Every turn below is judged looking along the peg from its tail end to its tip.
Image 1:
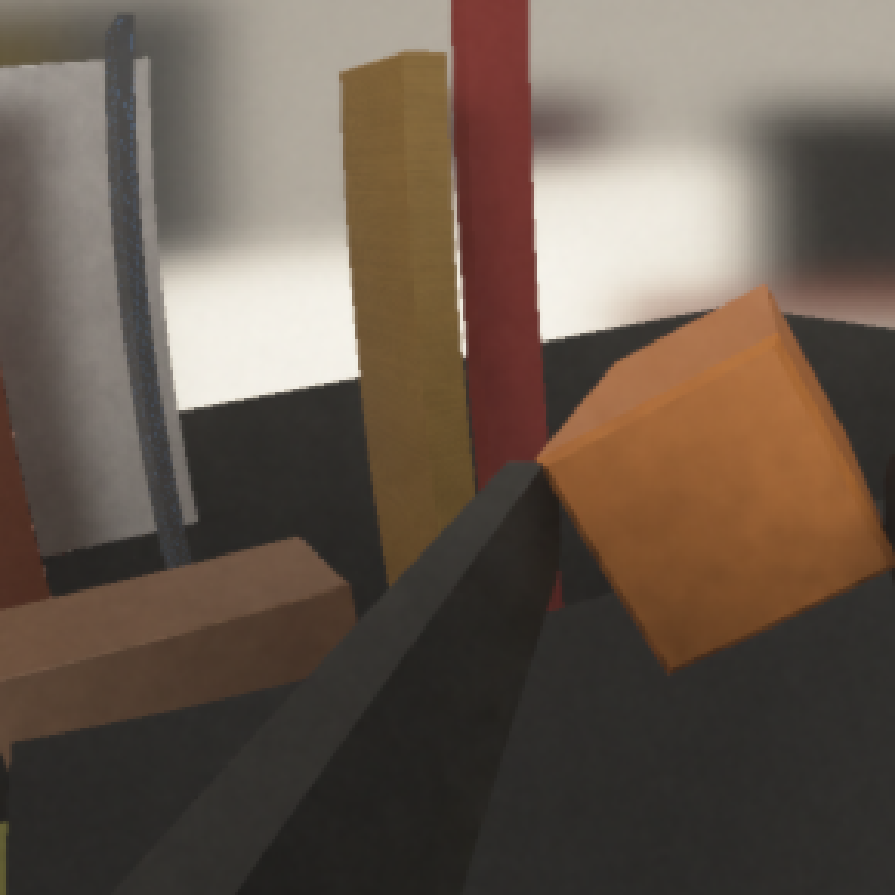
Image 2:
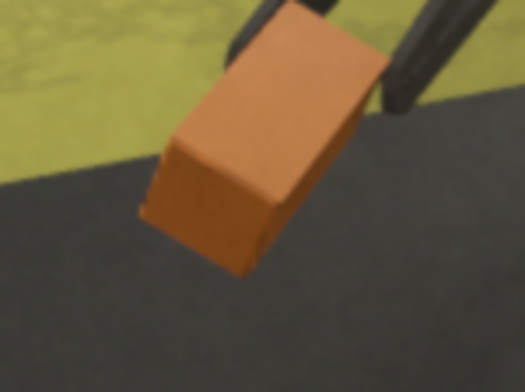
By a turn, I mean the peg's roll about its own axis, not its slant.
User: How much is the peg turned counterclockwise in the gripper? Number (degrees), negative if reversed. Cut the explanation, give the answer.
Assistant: 27
